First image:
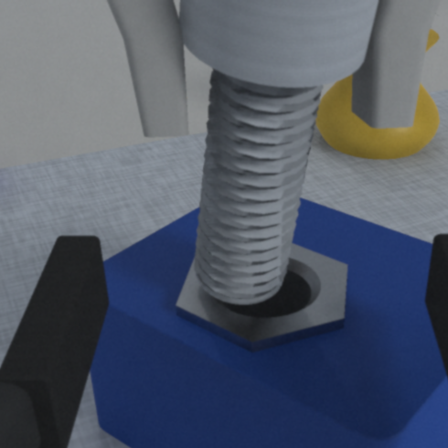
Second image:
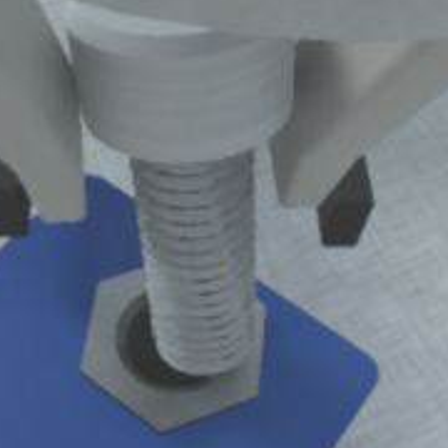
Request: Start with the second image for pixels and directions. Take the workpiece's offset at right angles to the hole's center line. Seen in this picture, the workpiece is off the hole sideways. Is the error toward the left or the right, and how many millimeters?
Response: Toward the right, 6 mm
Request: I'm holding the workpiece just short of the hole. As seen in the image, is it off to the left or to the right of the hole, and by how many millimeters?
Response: To the right, 6 mm
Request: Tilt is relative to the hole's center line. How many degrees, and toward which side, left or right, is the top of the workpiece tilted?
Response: 9 degrees, left
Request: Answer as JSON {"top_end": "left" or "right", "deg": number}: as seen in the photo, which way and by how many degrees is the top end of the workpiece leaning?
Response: {"top_end": "left", "deg": 9}
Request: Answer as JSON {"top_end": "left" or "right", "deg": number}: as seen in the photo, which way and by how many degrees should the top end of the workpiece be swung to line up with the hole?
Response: {"top_end": "right", "deg": 9}
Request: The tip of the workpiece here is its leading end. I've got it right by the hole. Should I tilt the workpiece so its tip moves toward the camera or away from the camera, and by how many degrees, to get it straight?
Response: Tip away from the camera, 11°
